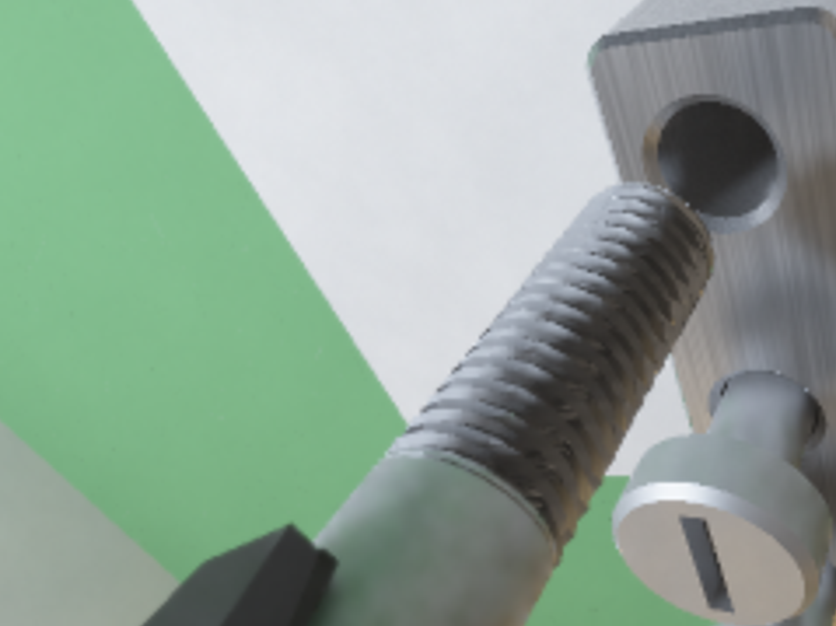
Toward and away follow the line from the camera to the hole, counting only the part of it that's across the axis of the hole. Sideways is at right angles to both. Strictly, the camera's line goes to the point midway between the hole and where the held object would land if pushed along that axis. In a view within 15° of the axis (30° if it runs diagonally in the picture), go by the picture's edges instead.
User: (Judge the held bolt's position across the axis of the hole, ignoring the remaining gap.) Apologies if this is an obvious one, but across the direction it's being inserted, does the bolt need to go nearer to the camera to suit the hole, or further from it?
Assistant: further
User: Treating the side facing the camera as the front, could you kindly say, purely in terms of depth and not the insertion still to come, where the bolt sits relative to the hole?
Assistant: In front of it
